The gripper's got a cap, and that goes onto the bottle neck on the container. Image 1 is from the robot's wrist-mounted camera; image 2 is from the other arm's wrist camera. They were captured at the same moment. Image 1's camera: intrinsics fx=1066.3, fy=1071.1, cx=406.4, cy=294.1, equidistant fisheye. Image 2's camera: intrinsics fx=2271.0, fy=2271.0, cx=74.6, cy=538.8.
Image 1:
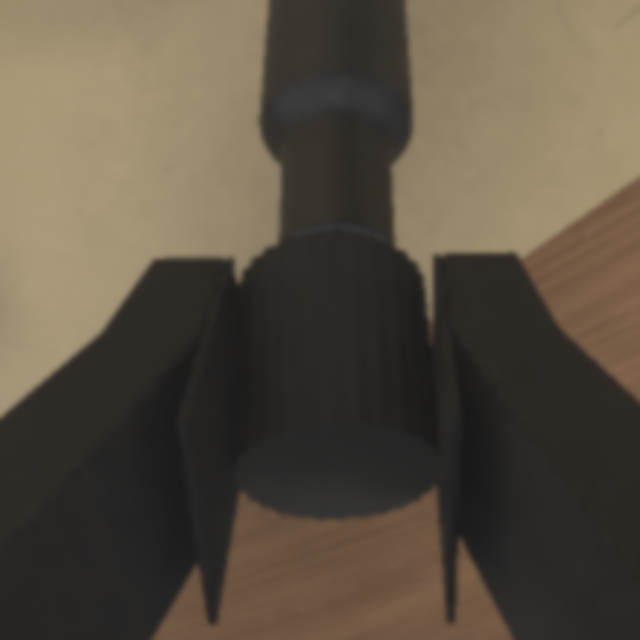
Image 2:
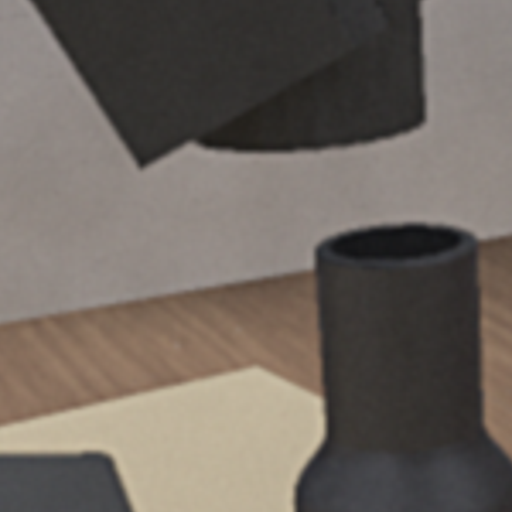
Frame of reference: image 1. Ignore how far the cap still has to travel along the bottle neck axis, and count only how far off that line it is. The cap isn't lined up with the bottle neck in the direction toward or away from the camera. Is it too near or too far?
Too near
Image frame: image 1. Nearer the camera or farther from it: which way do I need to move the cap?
Farther from it.
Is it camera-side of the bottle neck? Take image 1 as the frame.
Yes.
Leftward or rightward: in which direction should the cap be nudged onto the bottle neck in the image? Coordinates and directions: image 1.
Rightward
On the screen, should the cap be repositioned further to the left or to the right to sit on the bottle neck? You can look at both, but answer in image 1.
It should be repositioned further to the right.
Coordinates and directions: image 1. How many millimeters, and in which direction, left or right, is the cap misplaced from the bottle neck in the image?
0.7 mm, left
